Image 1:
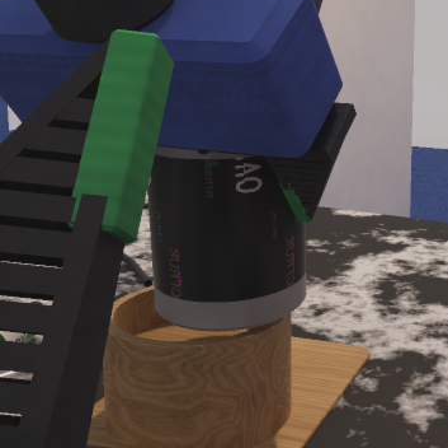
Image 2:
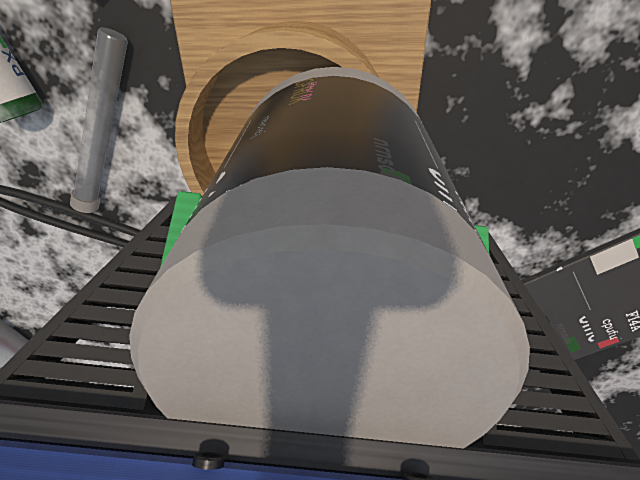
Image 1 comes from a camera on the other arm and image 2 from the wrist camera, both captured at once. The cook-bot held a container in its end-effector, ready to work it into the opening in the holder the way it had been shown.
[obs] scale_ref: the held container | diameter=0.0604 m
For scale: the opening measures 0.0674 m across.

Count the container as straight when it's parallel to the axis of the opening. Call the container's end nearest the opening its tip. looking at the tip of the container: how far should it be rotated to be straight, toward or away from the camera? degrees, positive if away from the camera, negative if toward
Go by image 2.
+3°
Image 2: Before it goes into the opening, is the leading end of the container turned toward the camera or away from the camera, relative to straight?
toward
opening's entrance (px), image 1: (199, 307)
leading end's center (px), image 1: (232, 300)
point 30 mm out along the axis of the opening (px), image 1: (198, 238)
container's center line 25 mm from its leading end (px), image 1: (230, 242)
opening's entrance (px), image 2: (287, 158)
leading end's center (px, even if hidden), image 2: (332, 165)
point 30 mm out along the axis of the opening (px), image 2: (275, 198)
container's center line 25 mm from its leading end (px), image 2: (331, 204)
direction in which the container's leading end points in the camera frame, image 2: [0.05, -0.60, 0.80]
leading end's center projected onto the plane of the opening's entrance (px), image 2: (332, 159)
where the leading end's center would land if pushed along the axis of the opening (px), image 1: (232, 312)
